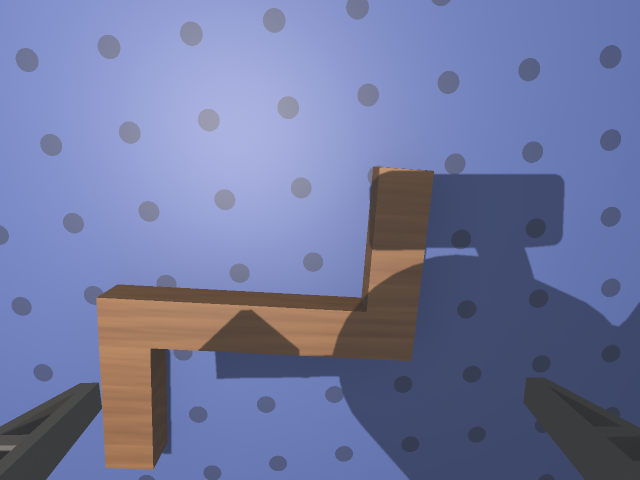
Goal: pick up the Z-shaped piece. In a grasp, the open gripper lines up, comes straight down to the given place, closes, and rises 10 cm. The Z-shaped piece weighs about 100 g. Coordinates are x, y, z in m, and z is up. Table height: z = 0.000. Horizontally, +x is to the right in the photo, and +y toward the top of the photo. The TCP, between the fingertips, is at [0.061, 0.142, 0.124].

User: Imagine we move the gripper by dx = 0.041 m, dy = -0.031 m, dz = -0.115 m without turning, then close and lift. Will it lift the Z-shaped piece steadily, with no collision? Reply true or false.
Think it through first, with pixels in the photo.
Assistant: Open fingertips: [296, 320] and [481, 318]
Their height above the table: 0.008 m
Way in: a finger hits the Z-shaped piece at [295, 324].
Answer: false
